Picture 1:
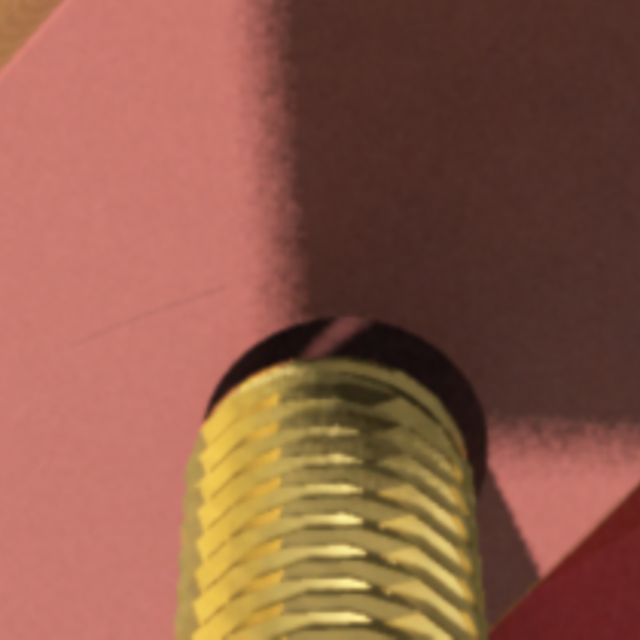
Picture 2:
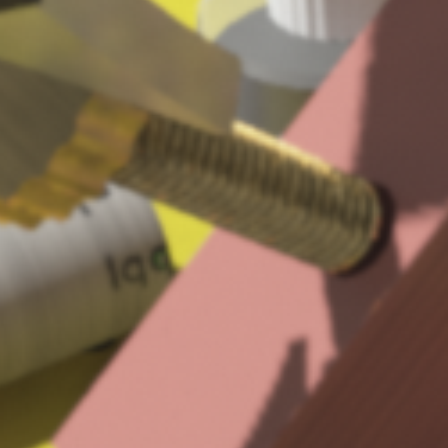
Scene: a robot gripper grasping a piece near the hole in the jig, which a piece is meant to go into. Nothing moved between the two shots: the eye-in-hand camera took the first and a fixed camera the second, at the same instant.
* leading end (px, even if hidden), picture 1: (329, 470)
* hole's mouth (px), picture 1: (344, 447)
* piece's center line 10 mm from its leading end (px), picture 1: (330, 583)
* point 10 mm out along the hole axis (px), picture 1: (337, 543)
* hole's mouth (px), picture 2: (357, 229)
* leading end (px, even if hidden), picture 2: (342, 225)
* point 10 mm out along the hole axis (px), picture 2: (313, 207)
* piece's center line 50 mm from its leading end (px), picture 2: (118, 128)
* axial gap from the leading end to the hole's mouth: 2 mm
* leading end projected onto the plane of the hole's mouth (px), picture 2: (353, 230)
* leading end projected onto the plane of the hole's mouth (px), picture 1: (331, 448)
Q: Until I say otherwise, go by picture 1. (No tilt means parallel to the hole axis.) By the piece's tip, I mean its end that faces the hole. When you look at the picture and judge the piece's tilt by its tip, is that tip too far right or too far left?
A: The tip is too far left.
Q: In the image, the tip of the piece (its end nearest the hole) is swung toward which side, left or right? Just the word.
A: left
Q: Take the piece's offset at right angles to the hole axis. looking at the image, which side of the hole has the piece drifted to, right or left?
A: left
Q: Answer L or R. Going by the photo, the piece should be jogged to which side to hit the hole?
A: R
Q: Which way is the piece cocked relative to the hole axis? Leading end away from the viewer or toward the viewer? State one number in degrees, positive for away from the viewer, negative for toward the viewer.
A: -5
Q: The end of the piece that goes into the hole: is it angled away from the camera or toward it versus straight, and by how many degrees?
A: Toward the camera, 5°
